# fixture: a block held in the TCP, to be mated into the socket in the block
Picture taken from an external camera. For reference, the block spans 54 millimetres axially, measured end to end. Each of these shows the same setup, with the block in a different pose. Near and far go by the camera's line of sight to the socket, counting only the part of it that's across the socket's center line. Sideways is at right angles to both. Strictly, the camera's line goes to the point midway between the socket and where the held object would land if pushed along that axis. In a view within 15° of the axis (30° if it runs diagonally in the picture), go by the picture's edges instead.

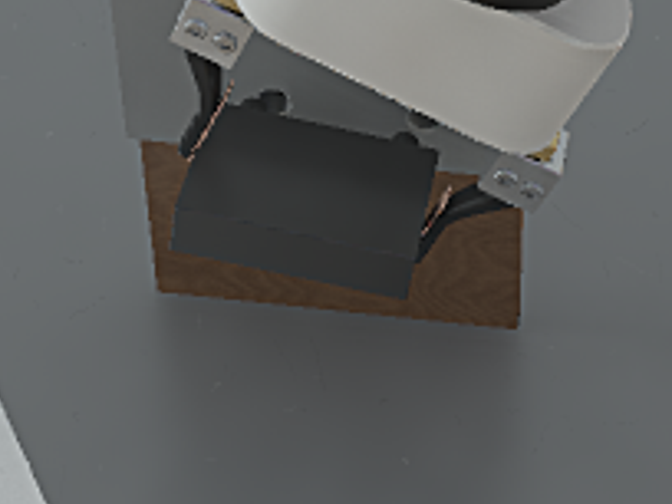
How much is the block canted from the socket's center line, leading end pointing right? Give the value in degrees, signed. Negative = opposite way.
-1.0
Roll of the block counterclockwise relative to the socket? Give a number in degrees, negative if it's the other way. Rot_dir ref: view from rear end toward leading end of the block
-9.6
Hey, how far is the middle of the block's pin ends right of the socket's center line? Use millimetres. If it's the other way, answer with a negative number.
-3.6
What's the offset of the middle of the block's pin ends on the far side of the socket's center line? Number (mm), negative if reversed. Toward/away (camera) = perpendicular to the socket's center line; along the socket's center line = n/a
-1.3
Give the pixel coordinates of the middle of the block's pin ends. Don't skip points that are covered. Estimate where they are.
[330, 124]
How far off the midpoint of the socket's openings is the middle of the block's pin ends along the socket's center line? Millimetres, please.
9.1 mm

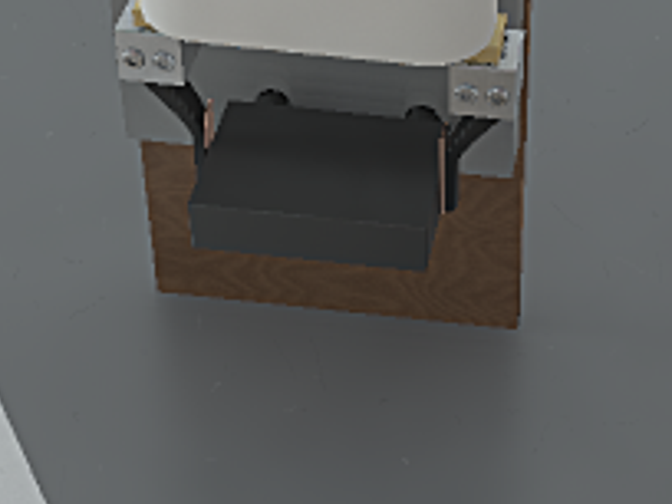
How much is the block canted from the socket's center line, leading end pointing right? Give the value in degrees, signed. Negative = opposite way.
0.0
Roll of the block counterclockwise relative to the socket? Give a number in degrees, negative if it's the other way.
0.0
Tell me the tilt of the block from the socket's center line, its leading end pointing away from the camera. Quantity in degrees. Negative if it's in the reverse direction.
0.0
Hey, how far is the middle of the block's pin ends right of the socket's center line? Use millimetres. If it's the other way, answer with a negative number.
0.0
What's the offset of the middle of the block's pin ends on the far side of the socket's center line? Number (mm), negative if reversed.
0.0
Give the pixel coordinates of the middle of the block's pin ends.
[347, 111]
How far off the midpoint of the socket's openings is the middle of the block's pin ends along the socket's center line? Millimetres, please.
0.1 mm

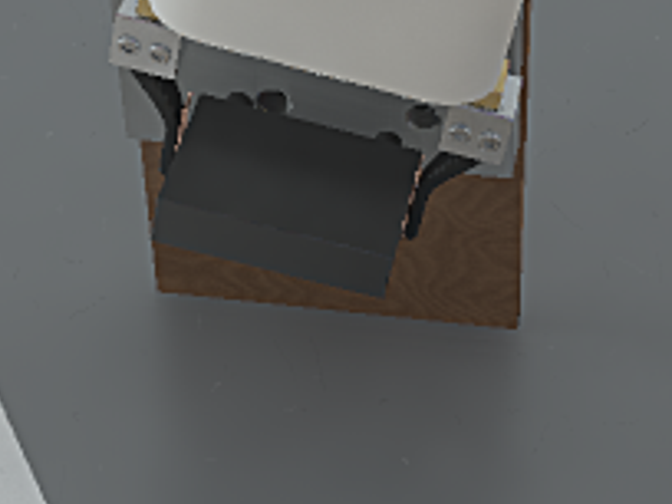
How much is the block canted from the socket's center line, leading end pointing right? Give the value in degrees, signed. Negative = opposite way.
0.0
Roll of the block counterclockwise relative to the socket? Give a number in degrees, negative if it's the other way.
-11.6
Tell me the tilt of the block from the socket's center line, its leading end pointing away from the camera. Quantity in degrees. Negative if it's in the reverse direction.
0.0
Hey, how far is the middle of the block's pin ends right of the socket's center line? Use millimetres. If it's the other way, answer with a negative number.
-8.1
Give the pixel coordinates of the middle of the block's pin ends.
[314, 121]
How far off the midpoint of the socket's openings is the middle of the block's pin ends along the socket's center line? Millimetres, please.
5.3 mm

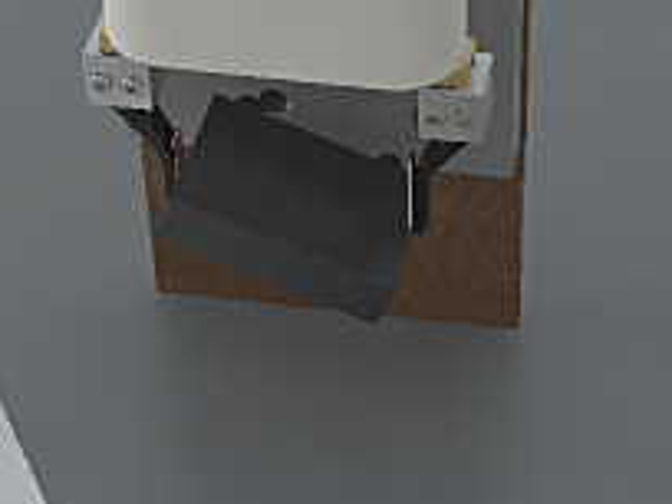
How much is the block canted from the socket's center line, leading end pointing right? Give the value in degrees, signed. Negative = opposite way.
0.7
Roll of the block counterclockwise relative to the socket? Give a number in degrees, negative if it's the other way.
-21.8
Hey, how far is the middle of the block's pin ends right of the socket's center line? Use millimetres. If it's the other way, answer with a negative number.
-5.6
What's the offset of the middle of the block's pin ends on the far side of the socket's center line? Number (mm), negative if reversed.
5.6
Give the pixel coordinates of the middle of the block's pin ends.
[320, 133]
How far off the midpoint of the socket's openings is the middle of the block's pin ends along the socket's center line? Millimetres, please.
6.6 mm

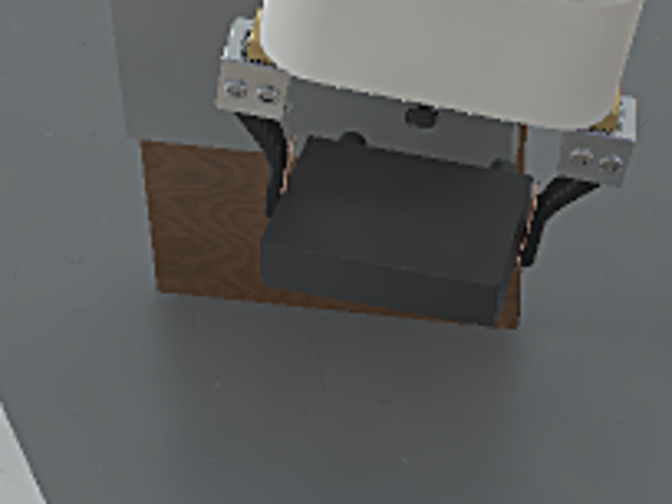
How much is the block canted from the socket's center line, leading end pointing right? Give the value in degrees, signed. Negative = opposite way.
4.3
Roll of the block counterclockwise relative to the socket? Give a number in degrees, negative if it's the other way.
-1.9
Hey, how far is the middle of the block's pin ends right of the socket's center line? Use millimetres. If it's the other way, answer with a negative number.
25.4
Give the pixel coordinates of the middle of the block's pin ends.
[428, 154]
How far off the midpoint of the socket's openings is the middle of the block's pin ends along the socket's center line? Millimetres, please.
13.6 mm

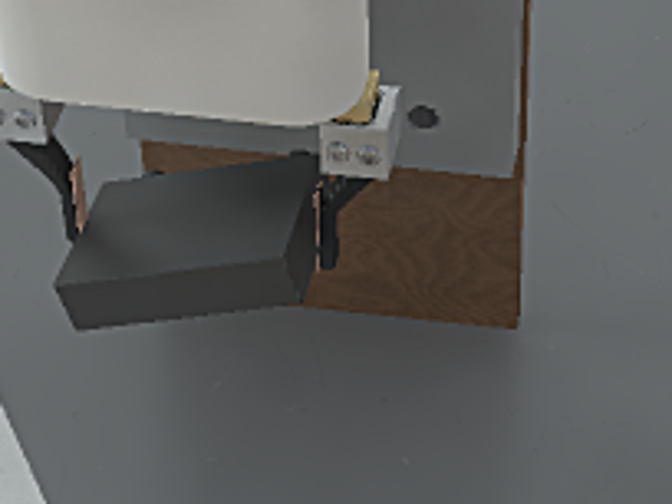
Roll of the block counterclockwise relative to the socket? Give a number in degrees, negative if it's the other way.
16.6
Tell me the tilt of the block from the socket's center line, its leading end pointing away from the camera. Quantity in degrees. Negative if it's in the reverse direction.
3.3
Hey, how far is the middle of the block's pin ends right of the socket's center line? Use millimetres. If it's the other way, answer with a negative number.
-26.4
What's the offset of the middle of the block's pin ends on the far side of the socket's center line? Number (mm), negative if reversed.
14.6
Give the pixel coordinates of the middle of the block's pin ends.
[228, 169]
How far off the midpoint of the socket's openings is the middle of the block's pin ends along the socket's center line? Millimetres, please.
23.0 mm

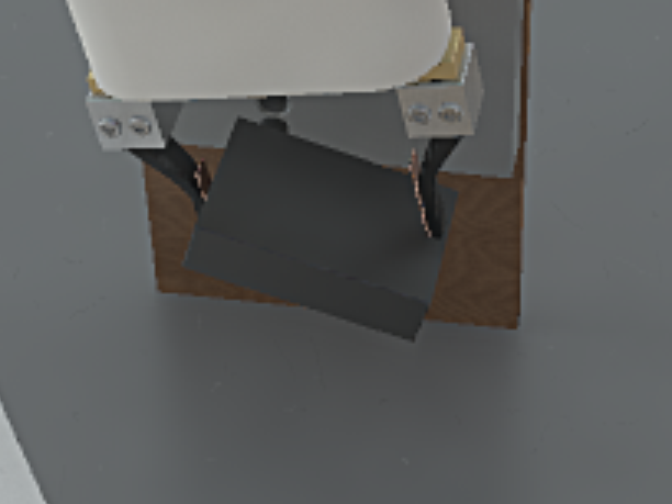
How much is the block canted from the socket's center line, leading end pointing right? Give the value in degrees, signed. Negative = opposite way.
0.4
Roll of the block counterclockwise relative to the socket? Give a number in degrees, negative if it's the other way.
-16.9
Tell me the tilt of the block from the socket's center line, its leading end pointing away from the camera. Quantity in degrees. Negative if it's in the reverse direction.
-0.6
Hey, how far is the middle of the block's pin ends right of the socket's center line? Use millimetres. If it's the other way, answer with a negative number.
3.6
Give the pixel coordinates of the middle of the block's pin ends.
[349, 151]
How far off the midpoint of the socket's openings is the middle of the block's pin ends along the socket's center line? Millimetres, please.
17.5 mm

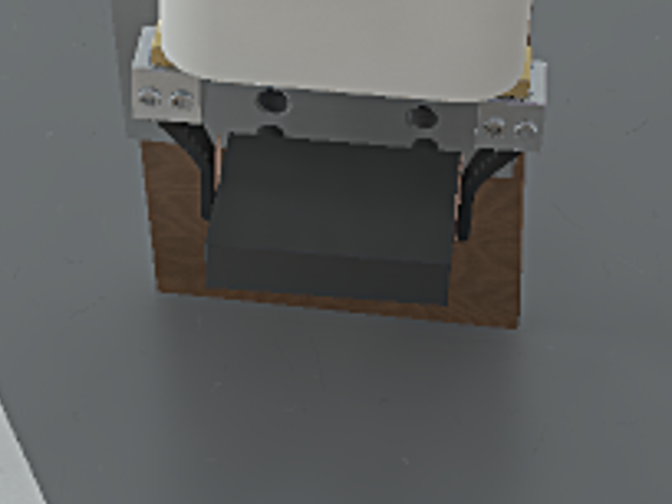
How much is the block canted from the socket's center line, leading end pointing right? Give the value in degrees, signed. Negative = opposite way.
-5.8
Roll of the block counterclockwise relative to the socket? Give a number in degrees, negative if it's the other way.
-3.6
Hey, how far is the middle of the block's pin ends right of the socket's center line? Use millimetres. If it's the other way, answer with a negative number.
2.5
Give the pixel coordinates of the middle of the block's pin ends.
[348, 140]
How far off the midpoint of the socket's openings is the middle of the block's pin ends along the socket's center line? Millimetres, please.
12.7 mm
